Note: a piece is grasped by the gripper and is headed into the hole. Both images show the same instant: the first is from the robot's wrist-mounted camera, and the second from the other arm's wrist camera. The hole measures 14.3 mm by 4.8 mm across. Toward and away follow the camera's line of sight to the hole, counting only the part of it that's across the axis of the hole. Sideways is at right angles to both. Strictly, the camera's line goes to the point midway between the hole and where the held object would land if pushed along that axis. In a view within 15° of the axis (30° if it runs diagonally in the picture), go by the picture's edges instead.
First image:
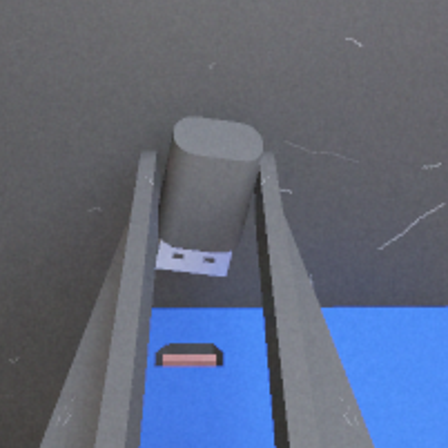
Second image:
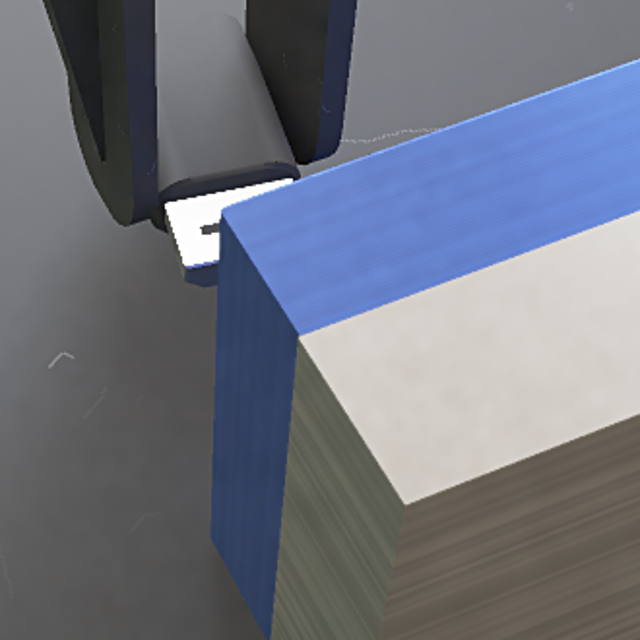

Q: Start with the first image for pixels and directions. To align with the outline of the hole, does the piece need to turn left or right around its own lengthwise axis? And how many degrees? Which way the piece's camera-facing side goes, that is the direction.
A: 0 degrees

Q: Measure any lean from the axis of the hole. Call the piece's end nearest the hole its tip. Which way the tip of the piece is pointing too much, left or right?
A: It points too much to the left.

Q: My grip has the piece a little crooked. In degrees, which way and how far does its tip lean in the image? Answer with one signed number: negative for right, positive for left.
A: 10°

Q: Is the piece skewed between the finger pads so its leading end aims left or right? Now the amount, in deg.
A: 10 degrees left

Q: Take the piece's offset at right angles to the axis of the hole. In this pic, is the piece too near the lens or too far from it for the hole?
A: Too far

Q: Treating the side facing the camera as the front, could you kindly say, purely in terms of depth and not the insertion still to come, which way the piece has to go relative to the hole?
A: Toward the front

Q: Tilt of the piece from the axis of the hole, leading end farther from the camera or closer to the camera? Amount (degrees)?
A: 4 degrees farther

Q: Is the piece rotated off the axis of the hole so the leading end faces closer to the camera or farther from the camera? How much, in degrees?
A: 4 degrees farther
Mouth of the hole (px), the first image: (189, 355)
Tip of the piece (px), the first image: (190, 262)
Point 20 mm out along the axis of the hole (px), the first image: (187, 281)
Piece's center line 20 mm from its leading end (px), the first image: (207, 188)
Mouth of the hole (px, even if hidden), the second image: (346, 415)
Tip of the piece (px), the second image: (249, 267)
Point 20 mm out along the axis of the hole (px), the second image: (255, 271)
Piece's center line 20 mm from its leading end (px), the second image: (200, 127)
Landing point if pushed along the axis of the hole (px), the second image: (350, 426)
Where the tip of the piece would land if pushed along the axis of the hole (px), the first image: (192, 344)
